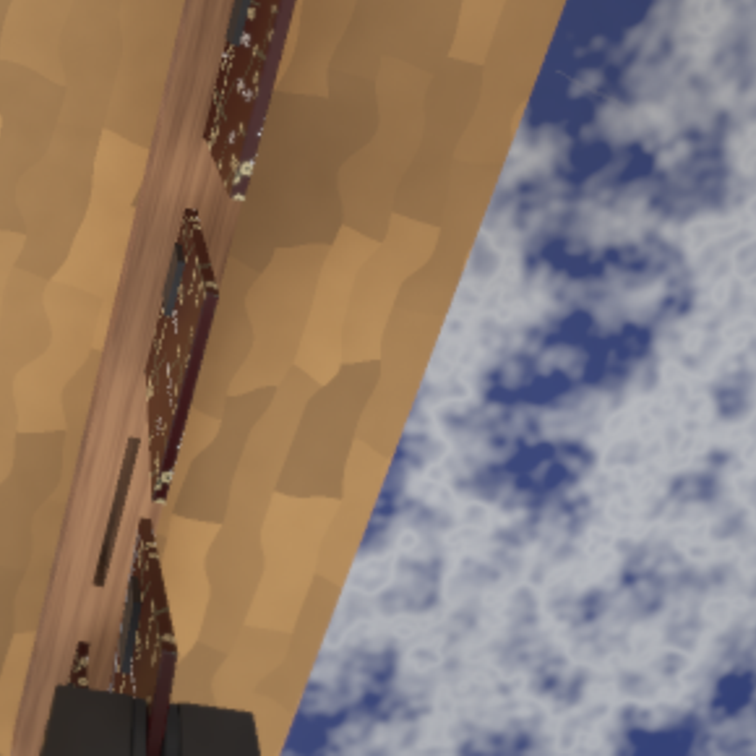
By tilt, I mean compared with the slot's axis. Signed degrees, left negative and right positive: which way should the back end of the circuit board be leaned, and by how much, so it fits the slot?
-2°
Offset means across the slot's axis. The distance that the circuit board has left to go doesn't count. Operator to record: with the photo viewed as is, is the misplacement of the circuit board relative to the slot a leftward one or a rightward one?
Rightward
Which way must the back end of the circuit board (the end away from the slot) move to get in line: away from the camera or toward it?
Away from the camera
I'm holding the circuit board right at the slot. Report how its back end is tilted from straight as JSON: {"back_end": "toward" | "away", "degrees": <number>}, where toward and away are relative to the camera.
{"back_end": "toward", "degrees": 18}
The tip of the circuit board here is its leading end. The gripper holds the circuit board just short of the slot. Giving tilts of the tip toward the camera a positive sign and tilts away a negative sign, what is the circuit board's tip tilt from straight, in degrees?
-18°
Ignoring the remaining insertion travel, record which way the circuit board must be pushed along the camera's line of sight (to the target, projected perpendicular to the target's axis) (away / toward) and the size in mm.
Toward, 2.3 mm
